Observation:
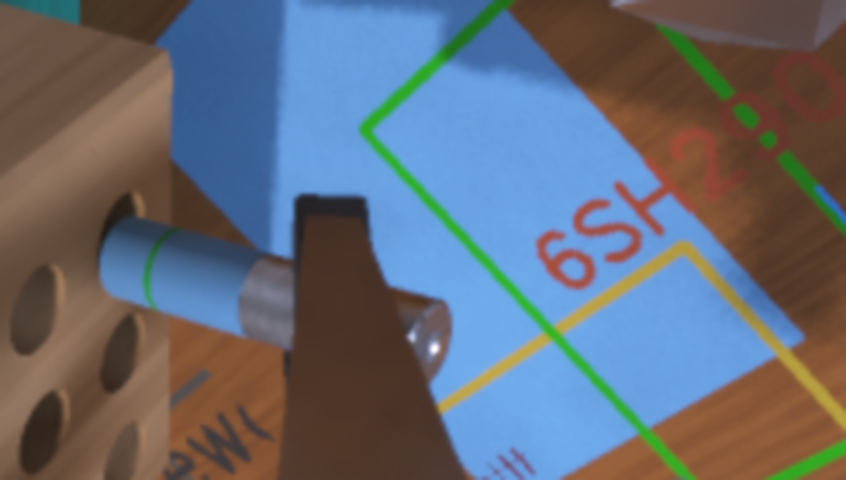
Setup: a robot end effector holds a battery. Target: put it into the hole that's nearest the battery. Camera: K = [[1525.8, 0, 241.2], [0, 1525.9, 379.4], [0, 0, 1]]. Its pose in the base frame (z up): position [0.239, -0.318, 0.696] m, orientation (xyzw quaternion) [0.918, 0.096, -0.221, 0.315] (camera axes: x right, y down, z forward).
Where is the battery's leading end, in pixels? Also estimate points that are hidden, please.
[124, 256]
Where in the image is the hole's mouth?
[121, 235]
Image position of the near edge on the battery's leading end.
[100, 248]
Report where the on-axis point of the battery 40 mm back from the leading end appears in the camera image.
[400, 336]
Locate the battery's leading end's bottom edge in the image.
[112, 294]
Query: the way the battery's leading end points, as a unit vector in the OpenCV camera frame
[-0.82, -0.27, 0.51]
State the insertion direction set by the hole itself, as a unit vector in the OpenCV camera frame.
[-0.88, -0.31, 0.35]
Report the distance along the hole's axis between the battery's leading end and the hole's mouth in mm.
2.9 mm
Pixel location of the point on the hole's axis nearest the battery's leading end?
[140, 241]
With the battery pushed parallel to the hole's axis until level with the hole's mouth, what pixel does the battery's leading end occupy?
[104, 249]
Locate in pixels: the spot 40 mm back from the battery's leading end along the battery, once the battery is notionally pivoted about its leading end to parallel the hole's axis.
[417, 354]
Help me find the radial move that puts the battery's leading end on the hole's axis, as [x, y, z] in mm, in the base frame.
[0.0, -0.1, -4.0]
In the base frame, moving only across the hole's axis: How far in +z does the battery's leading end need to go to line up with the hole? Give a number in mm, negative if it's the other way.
-4.0
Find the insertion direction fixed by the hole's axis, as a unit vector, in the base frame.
[-1.00, 0.00, 0.00]
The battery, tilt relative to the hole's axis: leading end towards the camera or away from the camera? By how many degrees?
Away, 10 deg
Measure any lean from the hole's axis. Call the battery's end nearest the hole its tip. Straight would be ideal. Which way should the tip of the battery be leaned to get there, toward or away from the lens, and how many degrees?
Toward the lens, 10°
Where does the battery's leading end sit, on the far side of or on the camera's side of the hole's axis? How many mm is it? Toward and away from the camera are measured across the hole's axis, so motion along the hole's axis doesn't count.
Camera's side, 3.2 mm
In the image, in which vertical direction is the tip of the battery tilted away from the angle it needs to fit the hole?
Down
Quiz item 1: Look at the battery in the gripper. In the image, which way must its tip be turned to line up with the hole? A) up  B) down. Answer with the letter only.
A
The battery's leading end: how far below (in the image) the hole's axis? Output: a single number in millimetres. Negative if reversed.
2.4
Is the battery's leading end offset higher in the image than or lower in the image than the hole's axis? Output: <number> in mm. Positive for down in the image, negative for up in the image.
2.4
